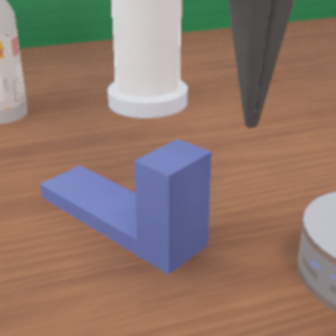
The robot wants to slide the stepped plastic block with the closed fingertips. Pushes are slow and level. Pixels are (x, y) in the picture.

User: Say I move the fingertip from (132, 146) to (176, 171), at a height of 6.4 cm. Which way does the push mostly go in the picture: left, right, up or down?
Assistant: right

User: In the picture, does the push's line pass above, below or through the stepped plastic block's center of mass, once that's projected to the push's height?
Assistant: Through it

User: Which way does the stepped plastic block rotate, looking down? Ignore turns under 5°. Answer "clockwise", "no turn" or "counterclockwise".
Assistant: no turn
